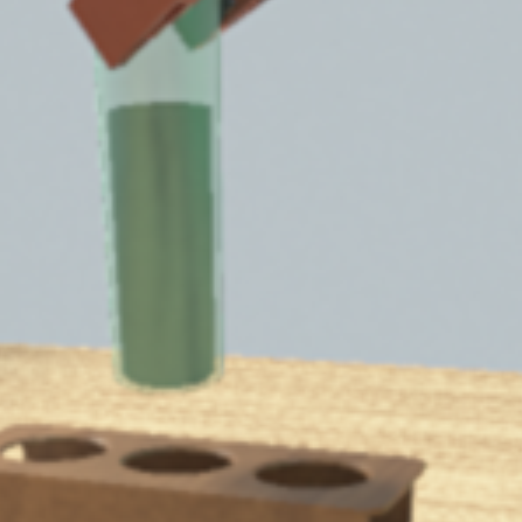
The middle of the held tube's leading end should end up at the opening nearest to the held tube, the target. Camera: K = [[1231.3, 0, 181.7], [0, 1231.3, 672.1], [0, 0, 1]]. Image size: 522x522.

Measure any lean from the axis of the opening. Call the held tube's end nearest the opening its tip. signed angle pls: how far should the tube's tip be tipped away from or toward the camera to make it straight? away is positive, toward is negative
-8°
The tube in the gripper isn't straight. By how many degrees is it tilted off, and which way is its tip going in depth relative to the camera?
8°, tip away from the camera
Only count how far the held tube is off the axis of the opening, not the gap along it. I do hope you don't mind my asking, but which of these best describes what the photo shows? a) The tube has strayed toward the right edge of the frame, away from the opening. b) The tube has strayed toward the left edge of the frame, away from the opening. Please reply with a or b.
b
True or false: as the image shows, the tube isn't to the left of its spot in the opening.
False
